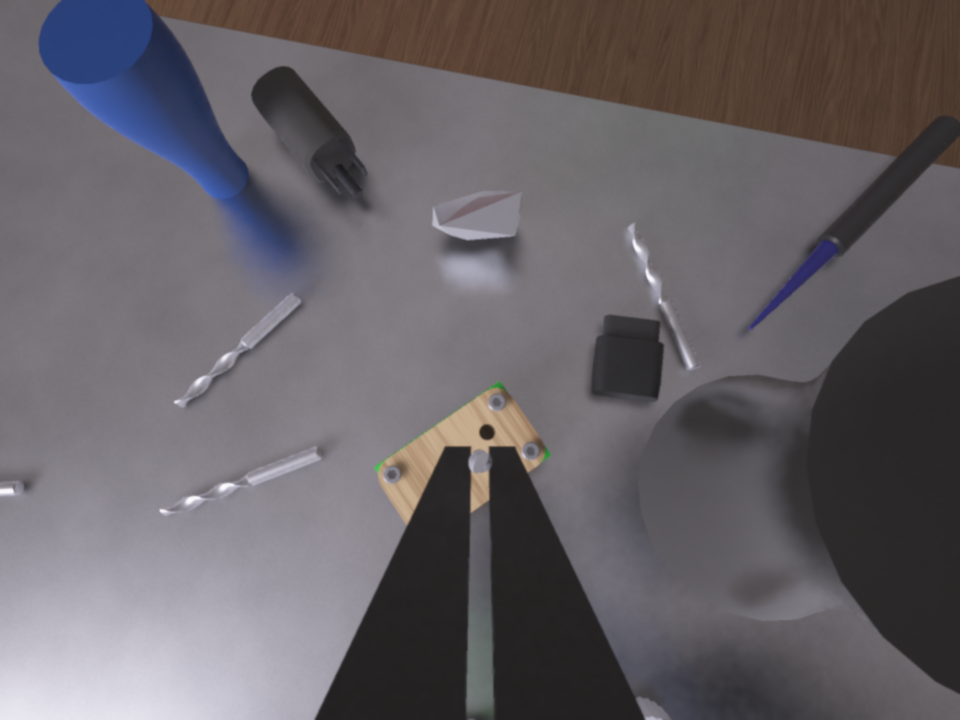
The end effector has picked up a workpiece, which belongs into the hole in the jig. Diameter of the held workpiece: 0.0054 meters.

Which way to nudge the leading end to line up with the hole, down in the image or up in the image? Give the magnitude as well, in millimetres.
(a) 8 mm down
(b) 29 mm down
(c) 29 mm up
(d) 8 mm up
d
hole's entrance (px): (487, 432)
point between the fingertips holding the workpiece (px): (480, 459)
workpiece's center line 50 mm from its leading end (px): (480, 461)
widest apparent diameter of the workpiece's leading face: 13 px
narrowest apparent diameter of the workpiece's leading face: 13 px
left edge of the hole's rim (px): (478, 432)
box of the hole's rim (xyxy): [478, 423, 495, 440]
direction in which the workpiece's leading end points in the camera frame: [0.00, 0.14, 0.99]
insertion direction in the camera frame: [0.00, 0.14, 0.99]

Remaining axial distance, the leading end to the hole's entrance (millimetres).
Can't tell exactly when looking along the axis: probably 3 to 25 mm. A look from the side would help.
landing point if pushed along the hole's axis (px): (479, 456)
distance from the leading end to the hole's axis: 9 mm
